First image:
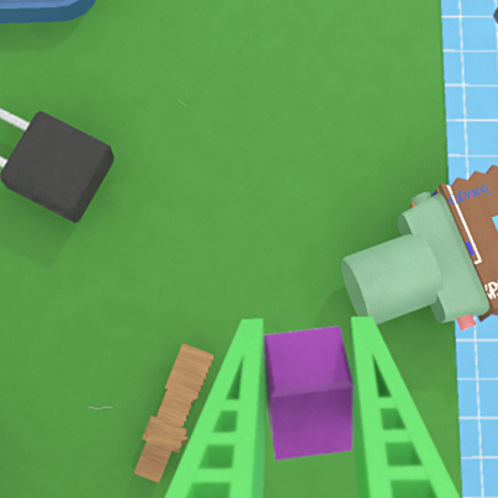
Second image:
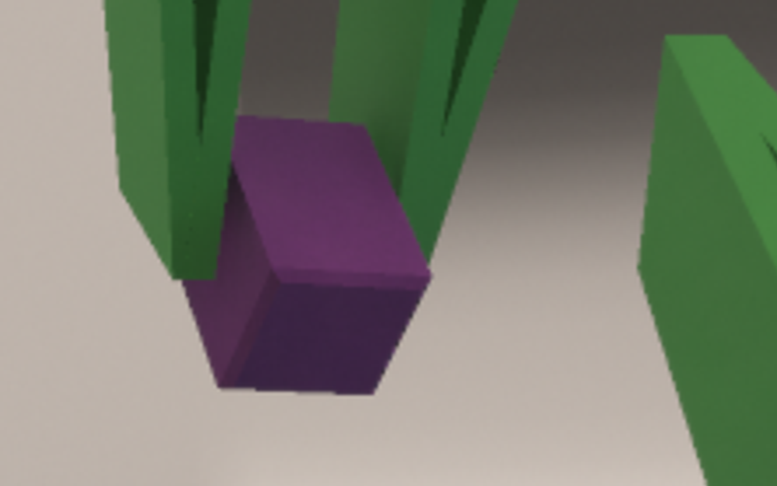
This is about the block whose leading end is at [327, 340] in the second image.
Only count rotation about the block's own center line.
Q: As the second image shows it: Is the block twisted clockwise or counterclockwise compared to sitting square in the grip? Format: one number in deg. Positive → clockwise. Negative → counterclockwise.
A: +8
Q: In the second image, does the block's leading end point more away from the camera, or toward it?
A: Toward
